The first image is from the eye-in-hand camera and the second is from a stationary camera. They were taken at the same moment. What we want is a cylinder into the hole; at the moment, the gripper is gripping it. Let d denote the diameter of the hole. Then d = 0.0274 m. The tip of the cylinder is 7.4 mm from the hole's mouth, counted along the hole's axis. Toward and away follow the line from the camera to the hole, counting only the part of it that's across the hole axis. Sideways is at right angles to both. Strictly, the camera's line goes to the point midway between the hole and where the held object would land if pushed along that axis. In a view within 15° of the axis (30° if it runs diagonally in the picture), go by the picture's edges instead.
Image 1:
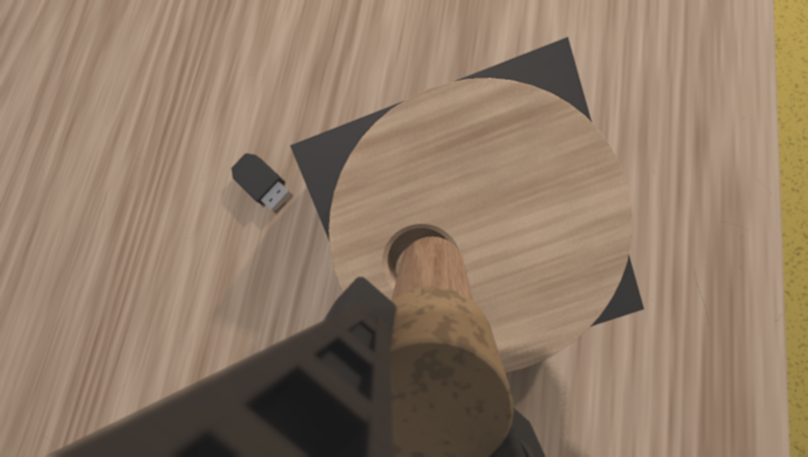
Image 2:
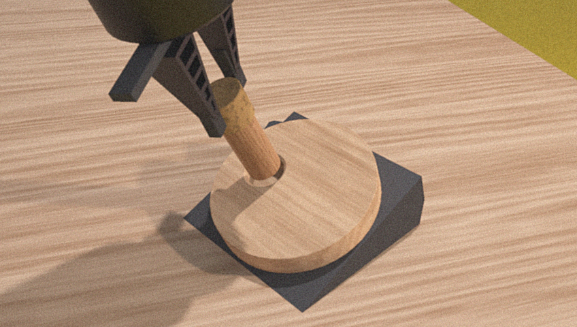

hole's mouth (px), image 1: (421, 262)
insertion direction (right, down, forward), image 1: [0.03, -0.16, 0.99]
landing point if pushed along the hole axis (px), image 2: (267, 172)
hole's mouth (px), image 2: (264, 169)

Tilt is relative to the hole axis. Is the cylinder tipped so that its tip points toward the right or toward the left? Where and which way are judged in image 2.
Its tip points toward the right.
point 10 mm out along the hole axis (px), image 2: (260, 160)
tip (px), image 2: (264, 166)
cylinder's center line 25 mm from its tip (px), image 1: (432, 295)
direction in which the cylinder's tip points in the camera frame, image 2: [0.34, 0.60, 0.72]
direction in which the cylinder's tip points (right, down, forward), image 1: [0.07, -0.24, 0.97]

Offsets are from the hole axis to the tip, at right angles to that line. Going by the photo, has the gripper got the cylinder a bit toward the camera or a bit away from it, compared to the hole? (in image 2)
A bit toward the camera, 4.0 mm.

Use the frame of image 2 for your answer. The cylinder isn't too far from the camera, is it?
No, it isn't.
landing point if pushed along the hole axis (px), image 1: (431, 262)
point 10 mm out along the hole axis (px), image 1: (421, 269)
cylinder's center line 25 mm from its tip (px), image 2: (250, 143)
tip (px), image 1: (432, 267)

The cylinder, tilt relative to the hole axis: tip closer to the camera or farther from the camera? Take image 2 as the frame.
closer

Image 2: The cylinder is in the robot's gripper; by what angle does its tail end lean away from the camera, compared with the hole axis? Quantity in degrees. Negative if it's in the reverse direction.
2

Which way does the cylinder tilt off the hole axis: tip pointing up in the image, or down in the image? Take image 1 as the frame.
up
